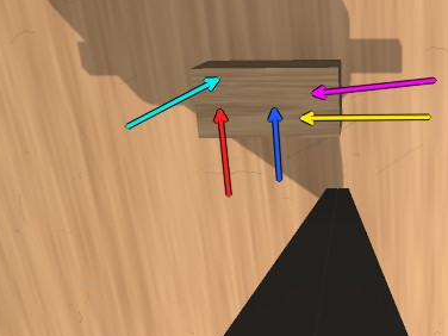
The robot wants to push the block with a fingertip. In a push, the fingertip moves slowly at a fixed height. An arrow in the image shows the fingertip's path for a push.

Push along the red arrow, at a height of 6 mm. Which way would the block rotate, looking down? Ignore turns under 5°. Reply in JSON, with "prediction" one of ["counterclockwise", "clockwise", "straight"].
{"prediction": "clockwise"}
